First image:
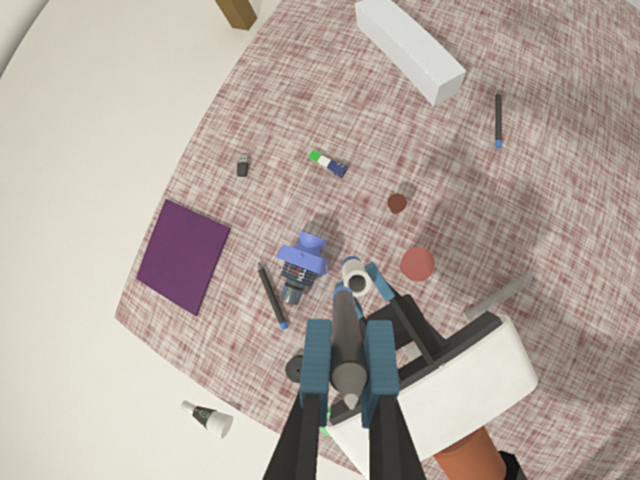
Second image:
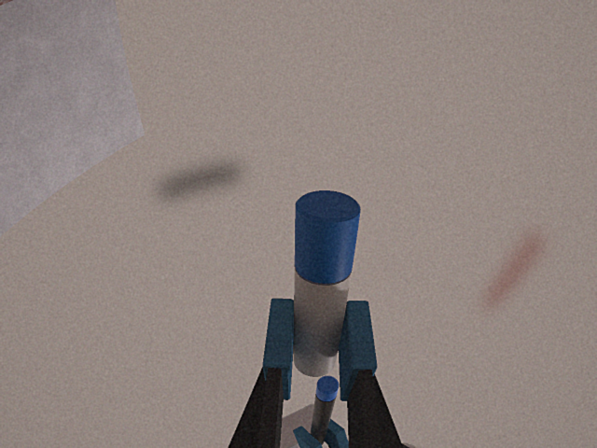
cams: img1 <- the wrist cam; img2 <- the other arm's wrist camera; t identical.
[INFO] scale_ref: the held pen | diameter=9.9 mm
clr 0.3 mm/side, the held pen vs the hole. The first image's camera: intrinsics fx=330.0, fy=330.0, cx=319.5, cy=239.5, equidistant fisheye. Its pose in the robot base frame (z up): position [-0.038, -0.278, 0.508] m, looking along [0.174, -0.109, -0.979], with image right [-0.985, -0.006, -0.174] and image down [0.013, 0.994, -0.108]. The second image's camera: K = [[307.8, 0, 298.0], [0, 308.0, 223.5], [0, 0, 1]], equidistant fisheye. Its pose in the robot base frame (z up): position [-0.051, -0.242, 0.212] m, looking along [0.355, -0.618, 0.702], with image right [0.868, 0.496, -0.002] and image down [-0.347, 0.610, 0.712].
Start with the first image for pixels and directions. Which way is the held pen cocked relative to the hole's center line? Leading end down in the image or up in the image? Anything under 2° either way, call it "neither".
neither
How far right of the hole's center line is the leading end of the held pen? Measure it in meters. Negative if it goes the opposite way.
-0.009
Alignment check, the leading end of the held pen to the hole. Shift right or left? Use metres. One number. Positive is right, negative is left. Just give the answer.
0.009
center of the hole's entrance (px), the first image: (357, 283)
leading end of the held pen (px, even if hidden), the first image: (342, 295)
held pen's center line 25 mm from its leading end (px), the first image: (344, 310)
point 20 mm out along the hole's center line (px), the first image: (360, 292)
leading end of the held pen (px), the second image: (328, 383)
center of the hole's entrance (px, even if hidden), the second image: (314, 359)
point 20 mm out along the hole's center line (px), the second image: (311, 384)
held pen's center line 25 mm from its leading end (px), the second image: (323, 406)
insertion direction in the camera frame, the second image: [0.02, -0.85, -0.52]
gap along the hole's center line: 0.028 m
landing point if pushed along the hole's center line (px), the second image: (334, 348)
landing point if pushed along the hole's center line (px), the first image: (341, 283)
